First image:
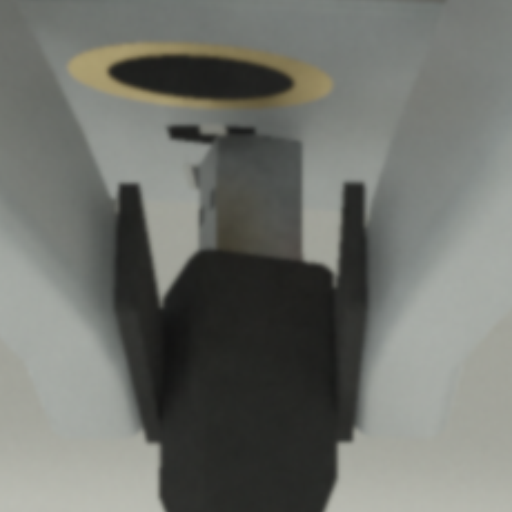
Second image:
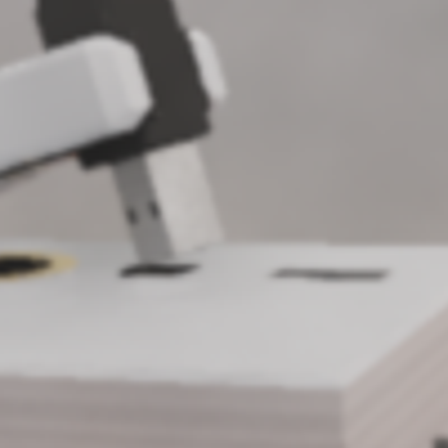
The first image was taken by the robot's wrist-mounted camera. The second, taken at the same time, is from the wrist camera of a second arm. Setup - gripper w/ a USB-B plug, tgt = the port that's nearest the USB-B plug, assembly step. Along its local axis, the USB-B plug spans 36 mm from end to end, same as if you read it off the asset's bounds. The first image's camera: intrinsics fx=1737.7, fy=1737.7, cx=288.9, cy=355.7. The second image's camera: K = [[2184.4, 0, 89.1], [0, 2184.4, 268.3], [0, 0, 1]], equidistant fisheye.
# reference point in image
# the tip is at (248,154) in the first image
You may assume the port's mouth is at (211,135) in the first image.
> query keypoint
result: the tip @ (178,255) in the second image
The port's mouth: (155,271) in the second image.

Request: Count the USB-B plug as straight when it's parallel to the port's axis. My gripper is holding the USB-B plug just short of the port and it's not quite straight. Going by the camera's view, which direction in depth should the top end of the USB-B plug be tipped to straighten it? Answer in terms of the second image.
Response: Toward the camera
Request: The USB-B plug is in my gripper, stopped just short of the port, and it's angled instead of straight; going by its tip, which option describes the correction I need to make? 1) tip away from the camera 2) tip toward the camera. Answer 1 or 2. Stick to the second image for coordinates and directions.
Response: 1
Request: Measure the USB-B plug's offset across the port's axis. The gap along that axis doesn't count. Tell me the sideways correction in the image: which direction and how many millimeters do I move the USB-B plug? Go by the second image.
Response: Left, 2.7 mm
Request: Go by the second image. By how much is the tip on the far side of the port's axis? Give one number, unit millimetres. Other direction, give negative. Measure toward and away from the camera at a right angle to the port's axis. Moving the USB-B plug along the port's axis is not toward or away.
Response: 2.3
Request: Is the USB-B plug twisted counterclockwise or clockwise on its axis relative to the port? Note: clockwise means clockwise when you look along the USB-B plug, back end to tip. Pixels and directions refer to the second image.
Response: clockwise
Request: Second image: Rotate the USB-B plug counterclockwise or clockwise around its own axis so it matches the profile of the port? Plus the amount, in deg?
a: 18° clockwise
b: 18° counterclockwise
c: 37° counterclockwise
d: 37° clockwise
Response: b
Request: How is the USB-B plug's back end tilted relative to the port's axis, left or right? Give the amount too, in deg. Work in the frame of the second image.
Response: 14° left
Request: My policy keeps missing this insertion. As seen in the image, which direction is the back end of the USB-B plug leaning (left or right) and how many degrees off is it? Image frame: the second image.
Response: Left, 14 degrees
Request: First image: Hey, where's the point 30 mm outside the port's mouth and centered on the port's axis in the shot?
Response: (191,482)
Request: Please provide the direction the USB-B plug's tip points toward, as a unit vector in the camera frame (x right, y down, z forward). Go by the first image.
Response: [0.00, -0.93, 0.36]
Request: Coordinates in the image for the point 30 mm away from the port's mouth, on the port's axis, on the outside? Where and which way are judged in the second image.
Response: (140,2)
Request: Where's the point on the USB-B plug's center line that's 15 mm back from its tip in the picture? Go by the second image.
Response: (140,127)
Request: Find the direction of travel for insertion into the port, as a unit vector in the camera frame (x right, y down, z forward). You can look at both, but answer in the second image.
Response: [0.06, 0.98, 0.18]
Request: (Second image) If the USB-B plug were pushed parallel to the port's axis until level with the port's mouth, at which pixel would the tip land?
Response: (179,266)
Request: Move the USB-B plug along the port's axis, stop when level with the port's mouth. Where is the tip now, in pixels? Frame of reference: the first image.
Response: (248,141)
